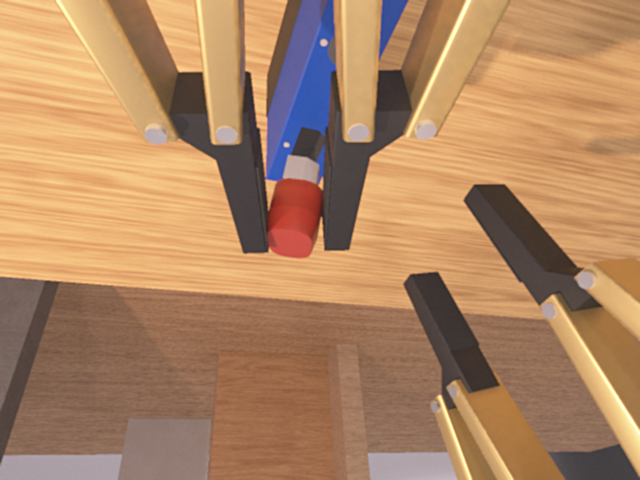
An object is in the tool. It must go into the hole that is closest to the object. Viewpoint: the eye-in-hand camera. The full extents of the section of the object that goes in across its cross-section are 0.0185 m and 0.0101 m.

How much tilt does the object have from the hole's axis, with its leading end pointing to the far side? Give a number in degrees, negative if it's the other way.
-5

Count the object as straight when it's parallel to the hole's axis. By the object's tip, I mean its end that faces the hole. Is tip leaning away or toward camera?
toward

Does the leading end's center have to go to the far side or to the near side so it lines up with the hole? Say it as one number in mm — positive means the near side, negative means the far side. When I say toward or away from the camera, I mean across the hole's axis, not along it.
-3.0

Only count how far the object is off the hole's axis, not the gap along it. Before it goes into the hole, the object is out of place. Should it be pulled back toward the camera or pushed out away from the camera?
Pushed out

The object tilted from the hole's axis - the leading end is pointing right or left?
right

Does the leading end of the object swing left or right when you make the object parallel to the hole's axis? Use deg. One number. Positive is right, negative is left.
-11

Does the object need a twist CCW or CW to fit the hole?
It needs a 17° twist CW.

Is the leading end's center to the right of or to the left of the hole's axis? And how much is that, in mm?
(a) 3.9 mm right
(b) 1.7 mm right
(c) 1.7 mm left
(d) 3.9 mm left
c

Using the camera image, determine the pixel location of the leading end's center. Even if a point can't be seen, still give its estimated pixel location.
(304, 174)

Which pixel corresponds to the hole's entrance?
(307, 148)

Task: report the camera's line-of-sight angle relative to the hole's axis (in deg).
43°

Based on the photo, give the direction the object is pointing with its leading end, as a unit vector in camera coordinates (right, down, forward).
[0.14, -0.86, 0.49]

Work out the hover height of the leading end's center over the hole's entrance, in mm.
15.4 mm

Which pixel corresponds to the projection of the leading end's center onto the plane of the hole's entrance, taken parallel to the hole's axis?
(302, 142)

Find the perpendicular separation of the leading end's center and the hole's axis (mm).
3.5 mm
